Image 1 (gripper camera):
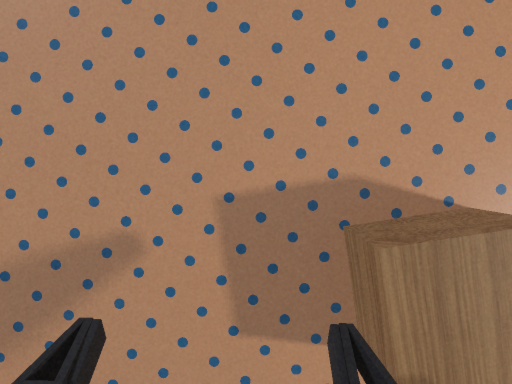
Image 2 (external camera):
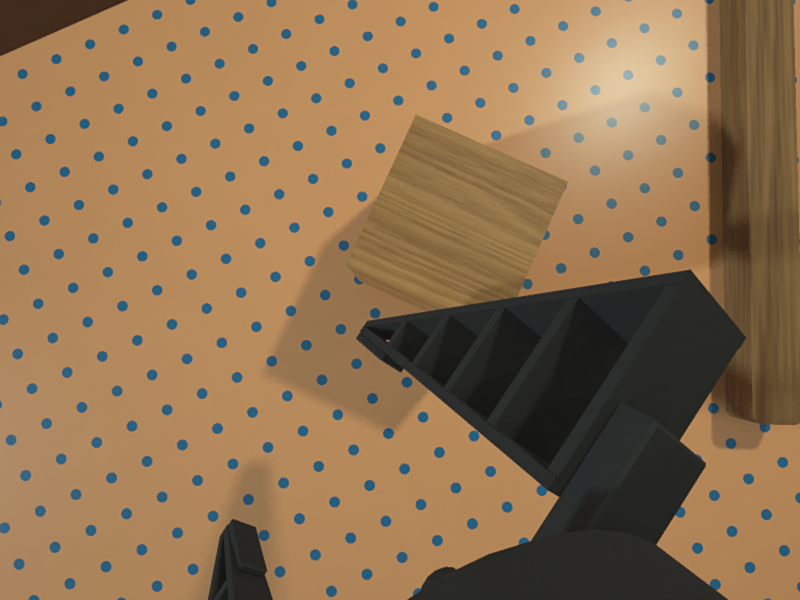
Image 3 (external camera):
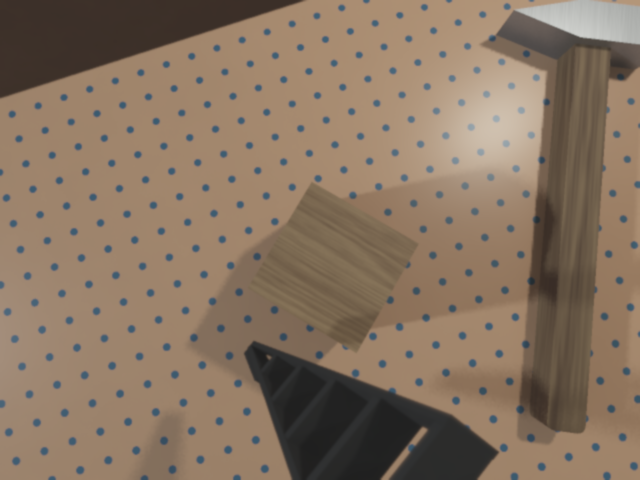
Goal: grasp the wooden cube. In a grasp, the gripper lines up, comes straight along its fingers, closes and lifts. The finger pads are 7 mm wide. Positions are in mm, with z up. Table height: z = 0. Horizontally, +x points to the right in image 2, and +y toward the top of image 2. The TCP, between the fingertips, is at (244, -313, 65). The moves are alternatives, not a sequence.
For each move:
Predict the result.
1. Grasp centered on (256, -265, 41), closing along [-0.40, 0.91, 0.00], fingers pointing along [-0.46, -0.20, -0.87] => It slips out of the fingers as they lift.
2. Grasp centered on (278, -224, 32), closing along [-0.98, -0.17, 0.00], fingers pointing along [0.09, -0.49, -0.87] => It slips out as the fingers close.
